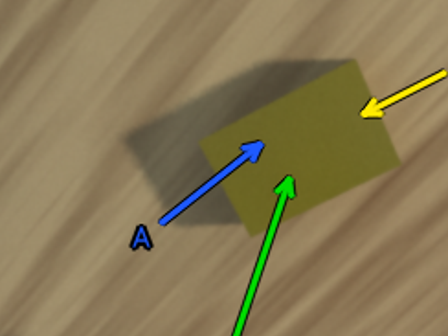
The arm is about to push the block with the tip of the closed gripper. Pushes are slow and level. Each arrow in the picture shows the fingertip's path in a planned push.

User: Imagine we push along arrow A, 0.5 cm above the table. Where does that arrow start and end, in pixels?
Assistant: From (162, 222) to (259, 144)

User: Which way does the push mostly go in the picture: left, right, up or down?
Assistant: right

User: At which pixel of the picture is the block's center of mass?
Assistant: (302, 148)

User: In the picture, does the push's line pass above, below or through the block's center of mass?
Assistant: Above it

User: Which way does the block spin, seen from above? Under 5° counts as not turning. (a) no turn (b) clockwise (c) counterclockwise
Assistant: b
